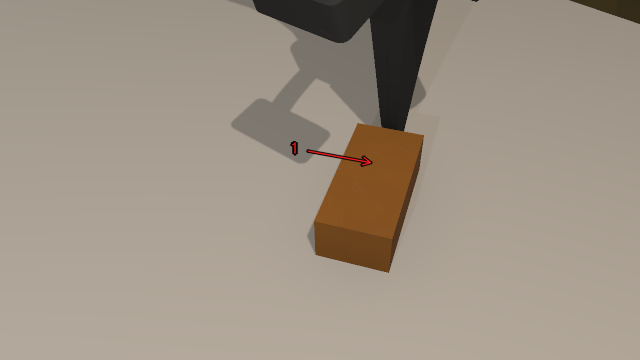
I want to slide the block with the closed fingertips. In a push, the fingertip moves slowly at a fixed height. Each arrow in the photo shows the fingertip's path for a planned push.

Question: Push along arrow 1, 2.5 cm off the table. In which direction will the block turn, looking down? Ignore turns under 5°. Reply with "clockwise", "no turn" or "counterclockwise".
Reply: clockwise
